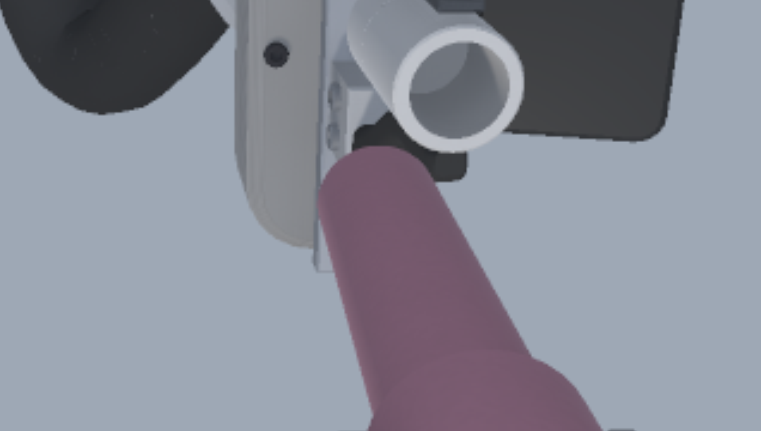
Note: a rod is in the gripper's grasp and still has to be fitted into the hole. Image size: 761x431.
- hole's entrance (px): [459, 90]
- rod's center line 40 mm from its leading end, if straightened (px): [482, 391]
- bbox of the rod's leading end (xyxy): [325, 151, 425, 245]
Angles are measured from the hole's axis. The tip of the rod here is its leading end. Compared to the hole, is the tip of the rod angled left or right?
Right.
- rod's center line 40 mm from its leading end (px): [444, 368]
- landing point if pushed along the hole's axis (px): [328, 114]
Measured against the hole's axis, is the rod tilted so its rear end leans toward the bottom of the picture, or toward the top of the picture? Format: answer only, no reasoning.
up
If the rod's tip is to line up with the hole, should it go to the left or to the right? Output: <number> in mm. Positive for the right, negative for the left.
18.0
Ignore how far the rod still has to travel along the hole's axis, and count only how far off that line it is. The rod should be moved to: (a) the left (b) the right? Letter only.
b
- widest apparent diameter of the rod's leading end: 101 px
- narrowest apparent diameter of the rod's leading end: 93 px
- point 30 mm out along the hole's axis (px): [535, 175]
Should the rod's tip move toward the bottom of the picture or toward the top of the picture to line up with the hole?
up
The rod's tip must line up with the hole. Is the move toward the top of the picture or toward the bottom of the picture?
up
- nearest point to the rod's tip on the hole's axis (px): [531, 171]
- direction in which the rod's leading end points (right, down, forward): [-0.01, -0.30, 0.95]
